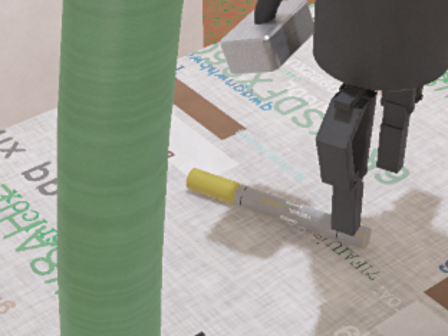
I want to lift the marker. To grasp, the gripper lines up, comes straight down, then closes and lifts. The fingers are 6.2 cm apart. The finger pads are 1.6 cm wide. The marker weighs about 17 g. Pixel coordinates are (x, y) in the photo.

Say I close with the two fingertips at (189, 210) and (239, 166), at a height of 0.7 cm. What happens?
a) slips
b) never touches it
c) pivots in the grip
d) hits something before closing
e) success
e
